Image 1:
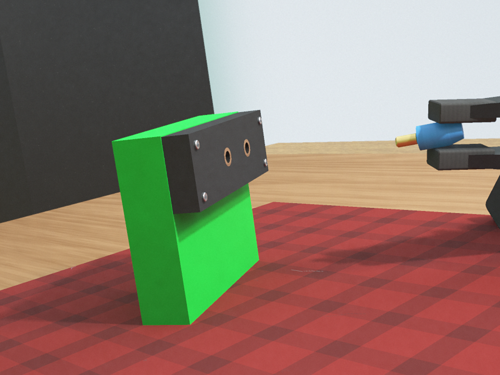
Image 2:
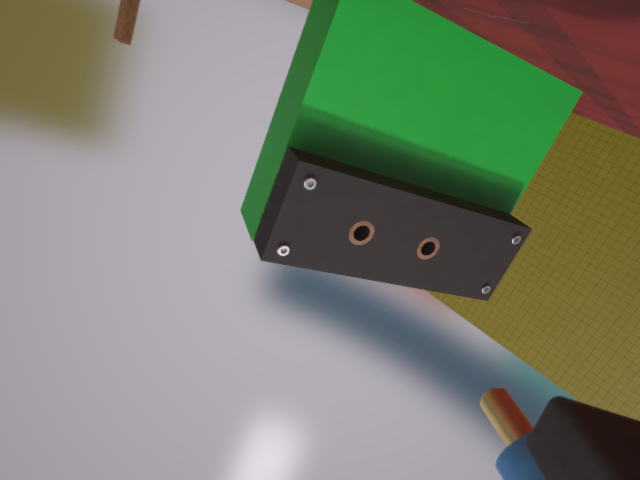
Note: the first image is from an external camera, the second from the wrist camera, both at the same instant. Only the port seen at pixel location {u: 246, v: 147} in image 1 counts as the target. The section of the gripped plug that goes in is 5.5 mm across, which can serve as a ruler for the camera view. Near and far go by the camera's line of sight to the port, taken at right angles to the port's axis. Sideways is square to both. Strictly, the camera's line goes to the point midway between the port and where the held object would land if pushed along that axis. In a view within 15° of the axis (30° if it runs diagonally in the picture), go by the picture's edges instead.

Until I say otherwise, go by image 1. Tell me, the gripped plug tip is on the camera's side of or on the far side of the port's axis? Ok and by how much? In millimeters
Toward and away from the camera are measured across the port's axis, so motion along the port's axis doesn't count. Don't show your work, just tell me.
9.0 mm to the far side

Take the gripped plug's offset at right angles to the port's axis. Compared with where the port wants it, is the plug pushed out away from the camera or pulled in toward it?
Pushed out

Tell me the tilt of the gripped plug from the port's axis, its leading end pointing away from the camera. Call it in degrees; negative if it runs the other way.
0

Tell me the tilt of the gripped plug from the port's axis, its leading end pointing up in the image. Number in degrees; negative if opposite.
-5

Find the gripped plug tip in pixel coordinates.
(396,142)

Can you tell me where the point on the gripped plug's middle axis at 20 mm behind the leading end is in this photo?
(437,135)

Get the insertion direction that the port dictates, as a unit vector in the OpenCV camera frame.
[-0.94, 0.07, 0.34]

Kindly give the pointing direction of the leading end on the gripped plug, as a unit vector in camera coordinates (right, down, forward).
[-0.92, 0.16, 0.35]

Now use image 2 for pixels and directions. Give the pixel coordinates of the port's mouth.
(361,233)

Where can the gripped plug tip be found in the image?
(491,394)

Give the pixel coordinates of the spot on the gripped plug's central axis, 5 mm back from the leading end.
(507,418)

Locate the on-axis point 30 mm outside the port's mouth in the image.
(403,285)

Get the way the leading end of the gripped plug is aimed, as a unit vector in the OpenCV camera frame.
[-0.27, -0.55, 0.79]

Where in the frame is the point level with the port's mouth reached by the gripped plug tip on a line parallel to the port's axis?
(346,213)

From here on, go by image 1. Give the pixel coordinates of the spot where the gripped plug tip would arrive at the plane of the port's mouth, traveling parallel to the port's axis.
(253,155)
